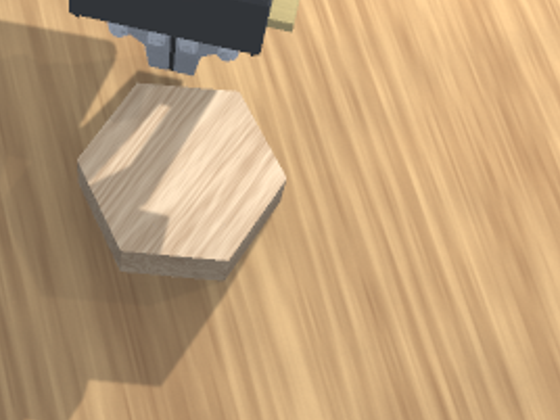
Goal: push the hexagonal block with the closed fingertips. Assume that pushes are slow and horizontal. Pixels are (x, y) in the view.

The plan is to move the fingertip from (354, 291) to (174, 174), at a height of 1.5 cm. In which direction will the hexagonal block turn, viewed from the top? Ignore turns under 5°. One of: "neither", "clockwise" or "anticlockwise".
neither
